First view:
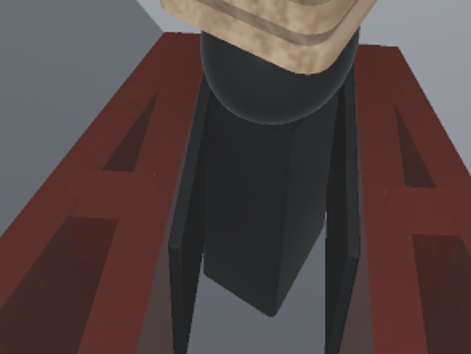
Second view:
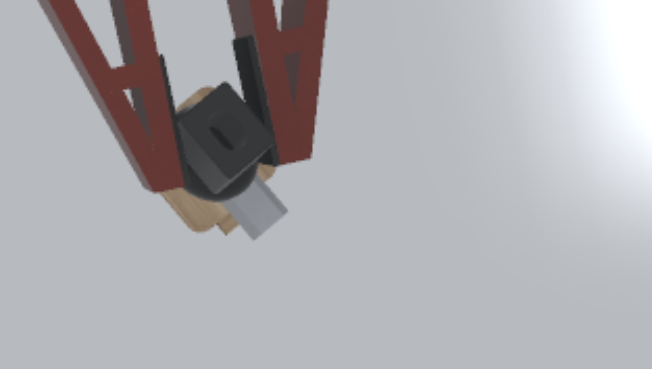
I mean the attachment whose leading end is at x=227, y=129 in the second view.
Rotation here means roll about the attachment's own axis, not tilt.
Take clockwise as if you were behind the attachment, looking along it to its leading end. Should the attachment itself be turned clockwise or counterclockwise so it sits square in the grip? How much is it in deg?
28° counterclockwise
